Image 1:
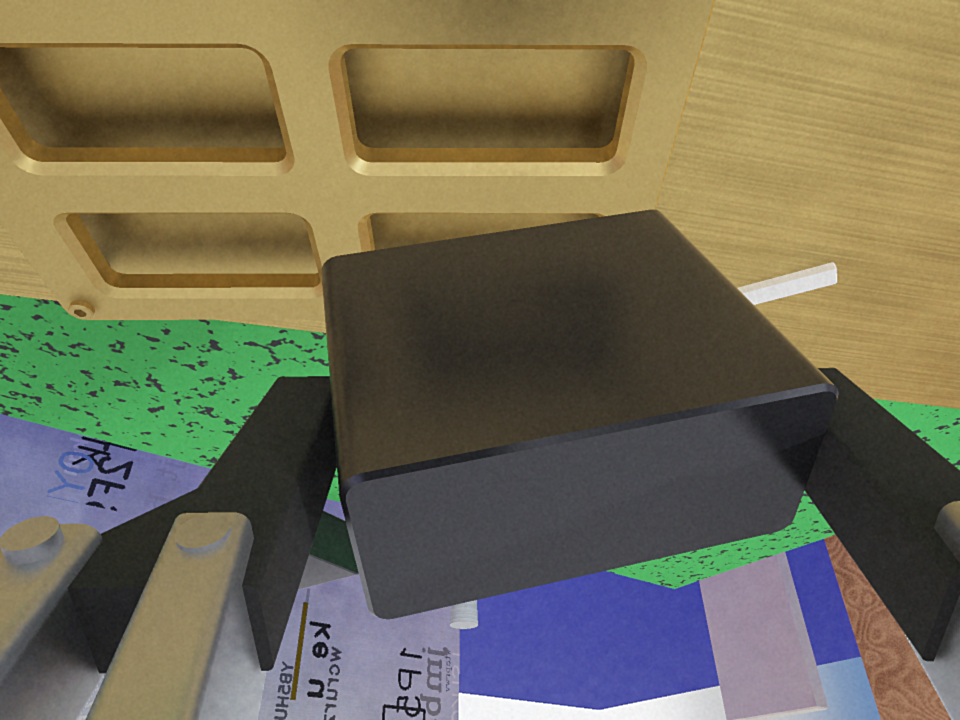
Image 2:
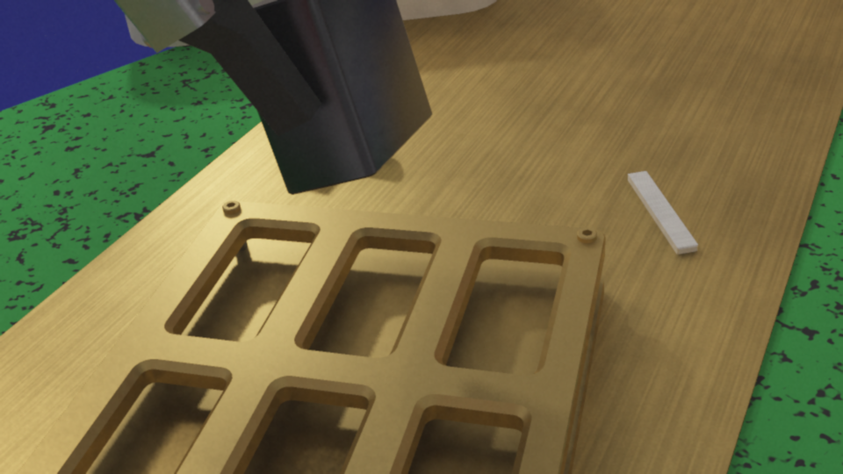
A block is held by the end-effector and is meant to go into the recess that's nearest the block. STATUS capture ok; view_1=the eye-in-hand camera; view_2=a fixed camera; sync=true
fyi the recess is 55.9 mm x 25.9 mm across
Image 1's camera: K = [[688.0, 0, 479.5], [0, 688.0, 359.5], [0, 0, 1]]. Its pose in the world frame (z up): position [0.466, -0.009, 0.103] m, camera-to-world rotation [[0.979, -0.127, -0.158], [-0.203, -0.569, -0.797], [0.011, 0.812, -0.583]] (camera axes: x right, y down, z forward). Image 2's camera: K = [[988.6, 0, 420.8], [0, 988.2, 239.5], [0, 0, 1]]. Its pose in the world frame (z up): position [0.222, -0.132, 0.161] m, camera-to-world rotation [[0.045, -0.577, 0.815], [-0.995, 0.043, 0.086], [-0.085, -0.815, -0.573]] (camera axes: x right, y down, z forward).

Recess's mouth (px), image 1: (487, 116)
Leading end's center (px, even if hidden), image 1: (500, 298)
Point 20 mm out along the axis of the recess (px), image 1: (489, 182)
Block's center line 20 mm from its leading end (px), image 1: (534, 372)
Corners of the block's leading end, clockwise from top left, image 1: (322, 259), (661, 209), (646, 331), (348, 383)
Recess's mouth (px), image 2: (371, 286)
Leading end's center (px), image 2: (365, 152)
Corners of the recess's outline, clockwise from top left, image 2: (359, 230), (437, 236), (387, 354), (298, 343)
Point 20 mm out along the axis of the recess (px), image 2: (364, 231)
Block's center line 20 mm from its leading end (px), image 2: (341, 82)
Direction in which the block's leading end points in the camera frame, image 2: [0.30, 0.90, 0.30]
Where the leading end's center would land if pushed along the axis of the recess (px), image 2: (383, 284)
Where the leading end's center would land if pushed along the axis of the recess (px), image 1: (494, 129)
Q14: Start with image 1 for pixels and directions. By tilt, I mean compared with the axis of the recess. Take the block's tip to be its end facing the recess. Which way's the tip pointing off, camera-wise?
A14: Away from the camera.
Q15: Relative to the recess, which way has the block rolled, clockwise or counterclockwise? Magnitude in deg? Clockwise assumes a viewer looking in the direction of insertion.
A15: 1 deg counterclockwise
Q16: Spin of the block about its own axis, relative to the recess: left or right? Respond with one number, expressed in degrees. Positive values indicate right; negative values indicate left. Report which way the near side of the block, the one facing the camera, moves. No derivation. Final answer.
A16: -1
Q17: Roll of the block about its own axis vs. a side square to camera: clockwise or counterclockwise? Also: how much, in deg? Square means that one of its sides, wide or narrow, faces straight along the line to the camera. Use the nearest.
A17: 19 deg clockwise
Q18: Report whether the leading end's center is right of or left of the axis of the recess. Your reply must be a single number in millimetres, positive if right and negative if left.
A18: 1.3
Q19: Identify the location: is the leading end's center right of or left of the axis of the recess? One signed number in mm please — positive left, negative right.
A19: -1.3
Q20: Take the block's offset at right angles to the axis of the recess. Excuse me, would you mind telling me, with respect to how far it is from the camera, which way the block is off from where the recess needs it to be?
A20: Too far from the camera
